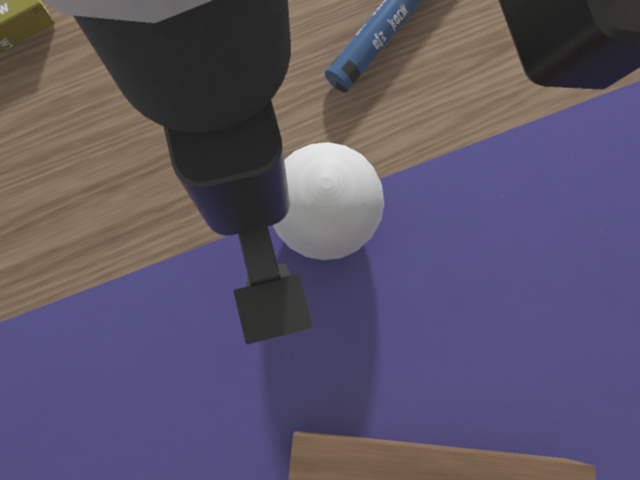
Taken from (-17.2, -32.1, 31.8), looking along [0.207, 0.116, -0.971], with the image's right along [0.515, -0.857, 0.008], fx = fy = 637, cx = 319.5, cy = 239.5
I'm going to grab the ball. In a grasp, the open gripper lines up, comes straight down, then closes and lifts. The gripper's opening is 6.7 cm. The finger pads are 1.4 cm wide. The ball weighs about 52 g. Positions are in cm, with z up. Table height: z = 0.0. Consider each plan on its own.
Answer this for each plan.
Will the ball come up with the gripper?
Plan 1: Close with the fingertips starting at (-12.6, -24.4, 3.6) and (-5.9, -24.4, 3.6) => No.
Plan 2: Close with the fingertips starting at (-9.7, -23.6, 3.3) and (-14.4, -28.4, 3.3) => No.
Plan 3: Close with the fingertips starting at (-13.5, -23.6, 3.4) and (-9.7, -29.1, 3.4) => No.
